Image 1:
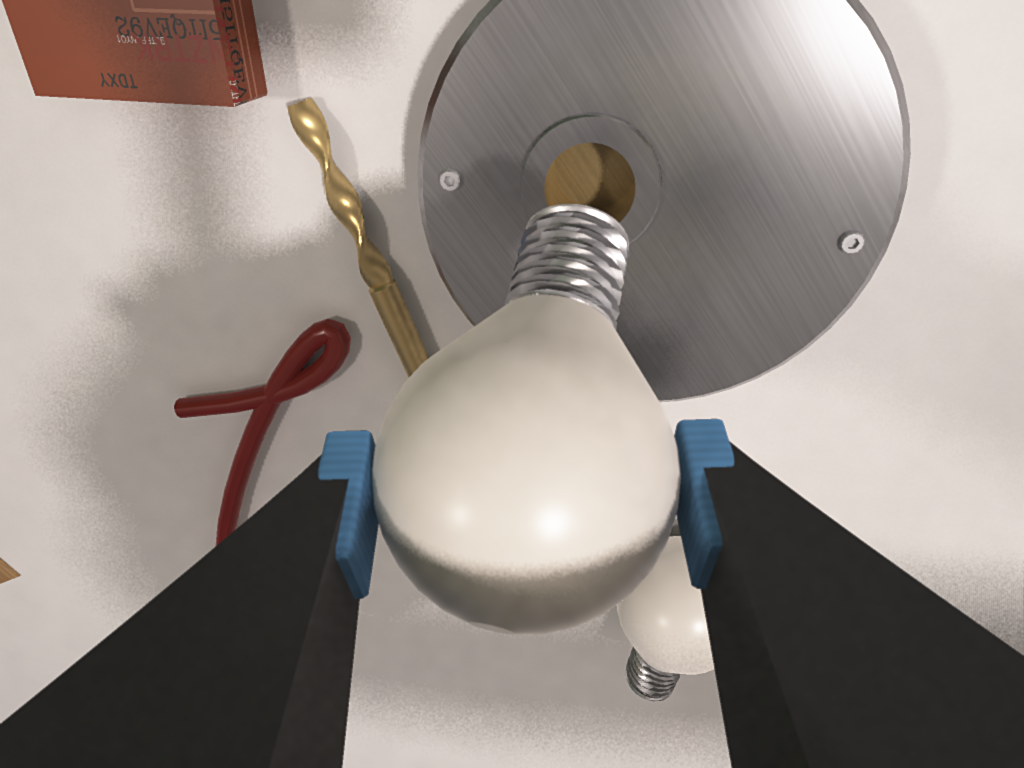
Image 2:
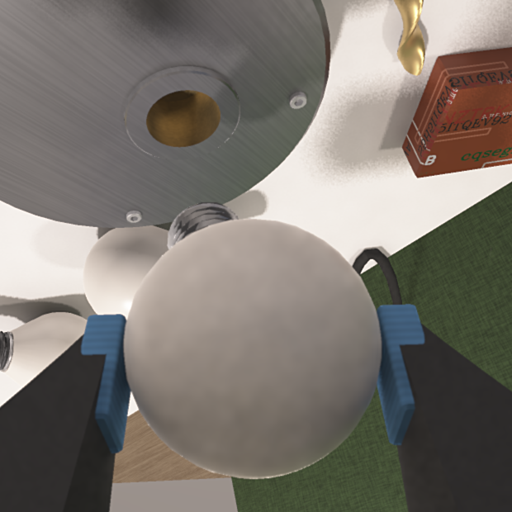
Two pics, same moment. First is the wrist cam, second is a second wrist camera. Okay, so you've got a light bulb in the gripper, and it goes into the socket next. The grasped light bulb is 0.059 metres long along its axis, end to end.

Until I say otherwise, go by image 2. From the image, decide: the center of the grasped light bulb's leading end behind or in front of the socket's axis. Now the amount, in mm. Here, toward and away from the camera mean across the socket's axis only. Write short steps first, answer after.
Image 2: leading end at [205, 237], socket at [183, 120]
Image 1: leading end at [576, 239], socket at [589, 189]
Let g be the gap along the axis, d the offset away from image 2's camera, and s the offset to the right in image 2
s ≈ -0.8 mm
In image 2 it looks 24.5 mm out along the axis: 0.69 g + 0.72 d = 24.5
In image 1 it looks 7.6 mm out along the axis: 0.29 g - 0.92 d + 0.26 s = 7.6
Solving: g = 33.4 mm, d = 2.0 mm
So: behind, 2.0 mm

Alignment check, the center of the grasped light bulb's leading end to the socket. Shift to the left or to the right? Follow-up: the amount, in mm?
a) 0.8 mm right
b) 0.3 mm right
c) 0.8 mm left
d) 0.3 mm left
a

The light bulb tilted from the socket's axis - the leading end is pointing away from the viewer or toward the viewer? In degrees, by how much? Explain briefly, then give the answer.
If it were straight, the light bulb would be seen about 56° from end-on
It's seen about 27° from end-on
Its back end leans 56 - 27 = 29° toward the viewer, so its leading end points away from the viewer
So: away, 29 deg

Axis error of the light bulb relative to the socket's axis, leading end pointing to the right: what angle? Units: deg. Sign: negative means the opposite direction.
-5

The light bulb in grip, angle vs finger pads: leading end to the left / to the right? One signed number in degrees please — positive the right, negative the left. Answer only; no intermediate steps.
-14
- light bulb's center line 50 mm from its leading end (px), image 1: [507, 554]
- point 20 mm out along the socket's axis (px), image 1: [580, 223]
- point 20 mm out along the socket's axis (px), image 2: [197, 183]
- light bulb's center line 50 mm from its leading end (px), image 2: [271, 390]
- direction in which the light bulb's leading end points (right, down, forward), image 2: [-0.24, -0.48, 0.84]
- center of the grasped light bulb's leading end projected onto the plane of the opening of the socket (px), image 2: [182, 126]
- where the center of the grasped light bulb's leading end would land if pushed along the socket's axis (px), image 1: [593, 179]

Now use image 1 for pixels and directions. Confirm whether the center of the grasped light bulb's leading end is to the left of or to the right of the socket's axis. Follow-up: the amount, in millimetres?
right, 0.2 mm
